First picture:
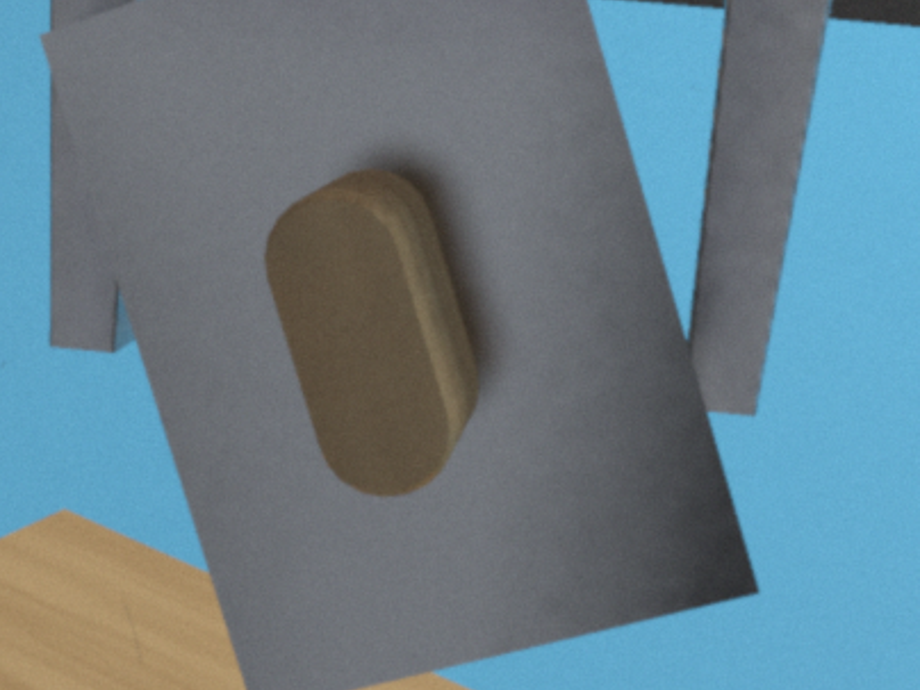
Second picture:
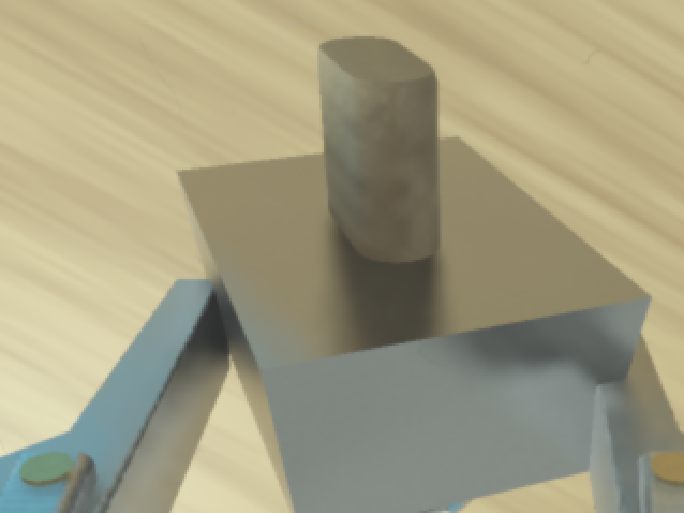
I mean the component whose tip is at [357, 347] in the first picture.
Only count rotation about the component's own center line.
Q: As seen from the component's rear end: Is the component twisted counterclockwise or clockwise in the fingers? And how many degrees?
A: clockwise, 22 deg

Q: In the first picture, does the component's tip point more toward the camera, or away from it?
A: toward
